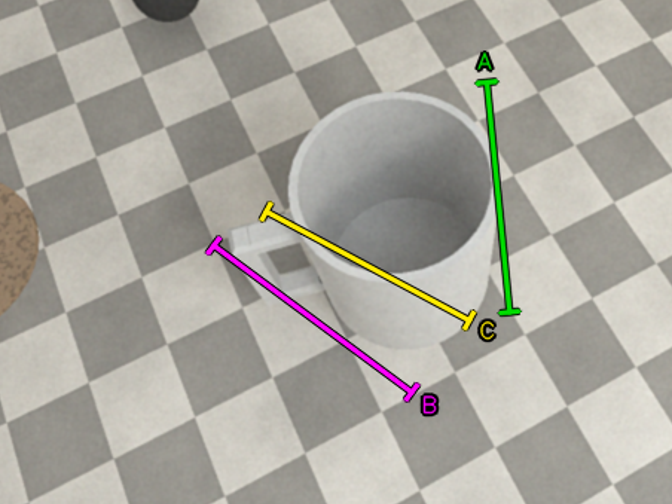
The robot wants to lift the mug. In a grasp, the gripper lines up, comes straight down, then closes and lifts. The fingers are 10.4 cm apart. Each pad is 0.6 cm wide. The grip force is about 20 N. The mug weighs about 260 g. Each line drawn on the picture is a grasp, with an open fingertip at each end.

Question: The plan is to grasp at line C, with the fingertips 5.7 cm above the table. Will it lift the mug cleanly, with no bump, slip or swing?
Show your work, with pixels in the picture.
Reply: Open fingertips: [266, 211] and [469, 320]
Way in: clear.
The fingers overlap it by 4.5 cm from their tips.
Width at the pads: 7.2 cm
Once gripped, the pads press on it about 20° from head-on.
Weight: about 260 g
Center of mass: [390, 240], 2.0 cm horizontally from the middle of where it's gripped
The pads can hold that.
Answer: Yes.
